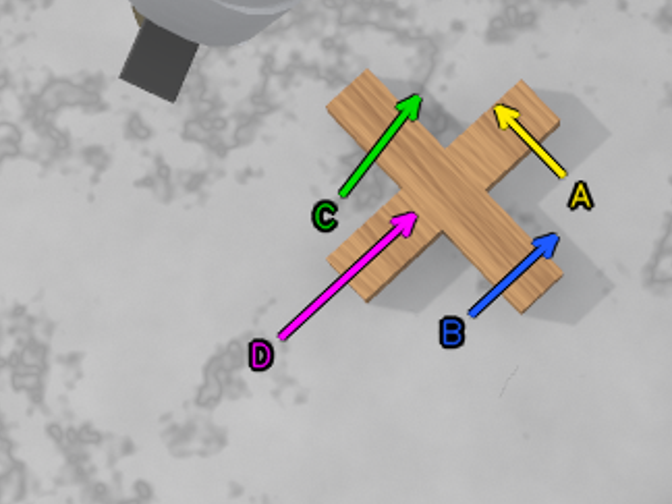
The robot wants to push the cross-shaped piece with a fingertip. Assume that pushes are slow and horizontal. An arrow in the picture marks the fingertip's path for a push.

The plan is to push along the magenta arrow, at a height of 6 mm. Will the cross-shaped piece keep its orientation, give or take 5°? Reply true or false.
true
